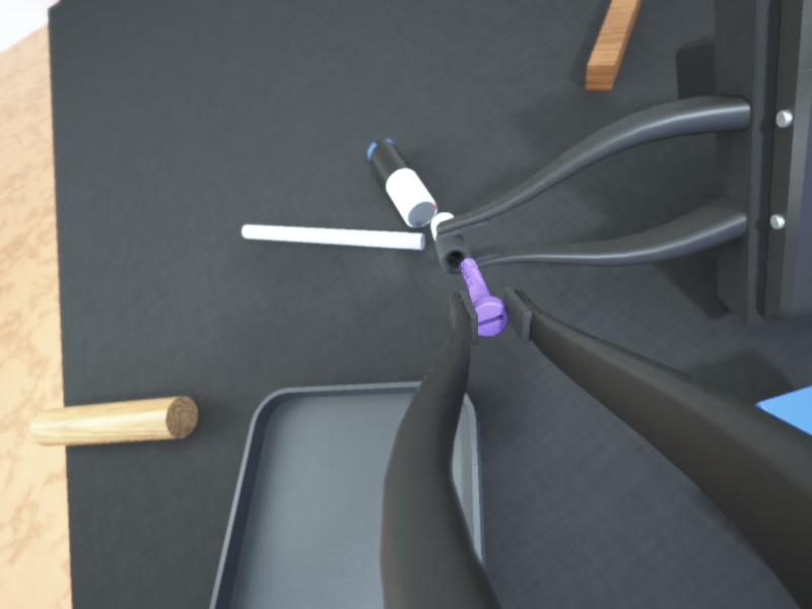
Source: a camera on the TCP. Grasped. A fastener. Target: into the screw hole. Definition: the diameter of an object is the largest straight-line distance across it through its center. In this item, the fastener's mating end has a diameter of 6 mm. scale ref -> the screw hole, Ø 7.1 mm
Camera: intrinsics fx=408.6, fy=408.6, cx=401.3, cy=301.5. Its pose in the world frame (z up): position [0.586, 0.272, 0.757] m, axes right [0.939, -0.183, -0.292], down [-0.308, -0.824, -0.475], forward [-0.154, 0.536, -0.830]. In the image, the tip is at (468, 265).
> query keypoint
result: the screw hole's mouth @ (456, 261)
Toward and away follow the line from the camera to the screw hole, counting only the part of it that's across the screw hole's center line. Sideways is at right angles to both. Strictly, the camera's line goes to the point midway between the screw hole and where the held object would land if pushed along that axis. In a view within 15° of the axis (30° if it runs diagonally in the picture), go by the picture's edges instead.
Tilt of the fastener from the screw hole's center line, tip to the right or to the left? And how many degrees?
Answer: 0 degrees

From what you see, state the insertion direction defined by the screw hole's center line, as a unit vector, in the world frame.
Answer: [0.00, 0.86, -0.50]

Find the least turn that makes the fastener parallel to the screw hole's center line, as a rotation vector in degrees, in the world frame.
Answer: [0, 0, 0]

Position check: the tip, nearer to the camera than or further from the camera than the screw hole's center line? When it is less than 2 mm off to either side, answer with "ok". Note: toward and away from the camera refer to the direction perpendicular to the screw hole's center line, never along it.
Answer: ok

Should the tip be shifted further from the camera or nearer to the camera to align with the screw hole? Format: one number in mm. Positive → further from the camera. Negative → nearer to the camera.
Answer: +1

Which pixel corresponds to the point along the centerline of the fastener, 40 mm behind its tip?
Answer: (489, 320)

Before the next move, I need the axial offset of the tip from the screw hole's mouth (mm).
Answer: 10 mm

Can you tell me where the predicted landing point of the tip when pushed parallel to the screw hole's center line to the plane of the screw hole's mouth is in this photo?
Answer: (464, 255)

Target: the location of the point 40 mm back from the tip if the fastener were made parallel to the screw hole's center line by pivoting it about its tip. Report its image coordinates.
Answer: (489, 320)
